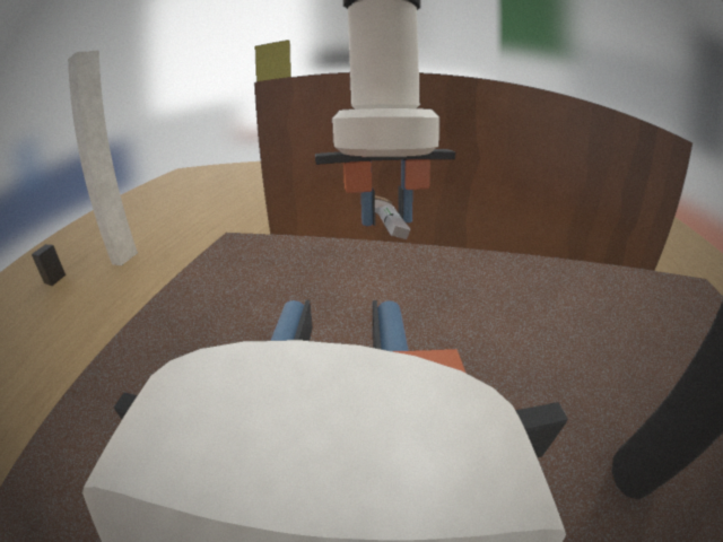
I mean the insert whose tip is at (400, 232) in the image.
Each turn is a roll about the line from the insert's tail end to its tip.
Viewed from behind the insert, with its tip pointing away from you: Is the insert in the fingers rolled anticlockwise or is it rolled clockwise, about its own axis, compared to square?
anticlockwise
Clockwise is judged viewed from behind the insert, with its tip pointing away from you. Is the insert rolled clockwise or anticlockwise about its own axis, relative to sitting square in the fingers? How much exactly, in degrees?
20 degrees anticlockwise
